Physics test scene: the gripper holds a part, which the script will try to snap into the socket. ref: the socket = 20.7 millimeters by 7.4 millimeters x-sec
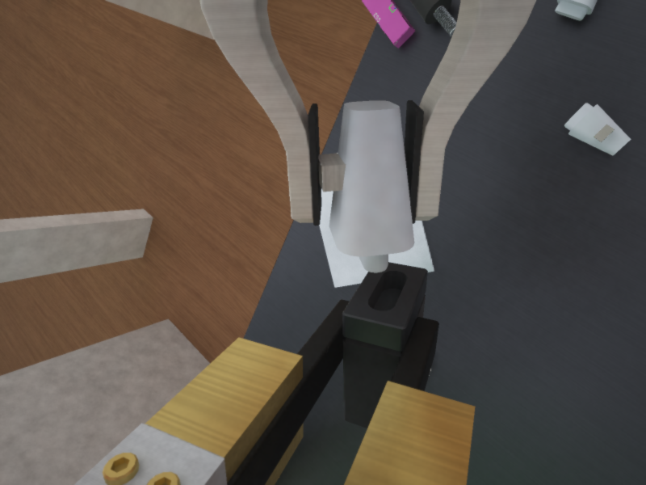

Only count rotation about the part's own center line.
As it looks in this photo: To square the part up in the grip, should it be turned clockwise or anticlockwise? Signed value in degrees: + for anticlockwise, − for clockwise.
-10

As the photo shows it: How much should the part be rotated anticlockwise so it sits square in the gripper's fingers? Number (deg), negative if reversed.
-10
